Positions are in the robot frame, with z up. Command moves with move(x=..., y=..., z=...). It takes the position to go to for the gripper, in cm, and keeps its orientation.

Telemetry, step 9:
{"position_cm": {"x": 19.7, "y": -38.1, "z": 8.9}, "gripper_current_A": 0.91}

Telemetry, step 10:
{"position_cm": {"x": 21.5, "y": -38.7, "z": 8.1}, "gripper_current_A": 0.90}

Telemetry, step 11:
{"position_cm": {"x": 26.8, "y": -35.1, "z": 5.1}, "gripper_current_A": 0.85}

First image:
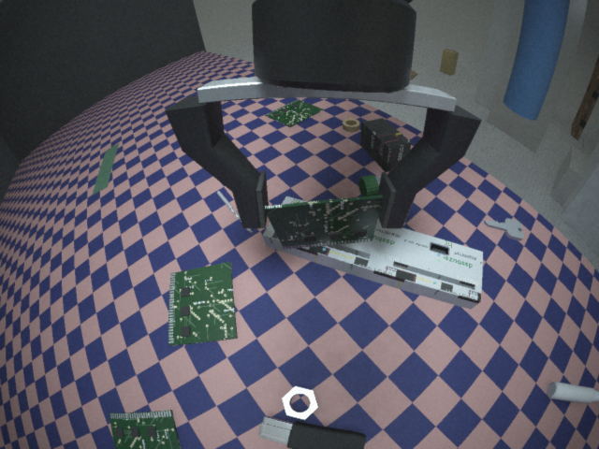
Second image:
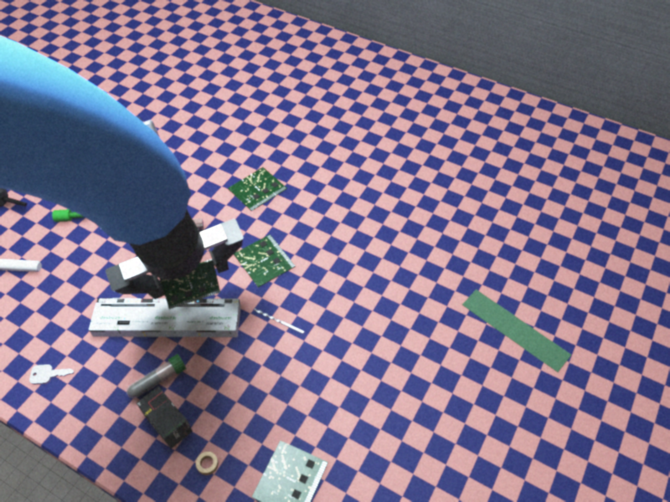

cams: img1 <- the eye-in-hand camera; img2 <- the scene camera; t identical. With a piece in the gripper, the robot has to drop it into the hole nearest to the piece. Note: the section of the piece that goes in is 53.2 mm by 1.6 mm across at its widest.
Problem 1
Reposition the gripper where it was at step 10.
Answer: move(x=21.5, y=-38.7, z=8.1)
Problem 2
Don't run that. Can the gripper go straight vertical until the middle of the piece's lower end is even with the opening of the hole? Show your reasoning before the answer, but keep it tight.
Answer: Now at {"x": 26.8, "y": -35.1, "z": 5.1}
Move by {"x": 0.0, "y": 0.0, "z": -0.5}
x: 26.8 + 0.0 = 26.8
y: -35.1 + 0.0 = -35.1
z: 5.1 - 0.5 = 4.6
So: move(x=26.8, y=-35.1, z=4.6)
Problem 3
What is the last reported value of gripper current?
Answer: 0.85 A
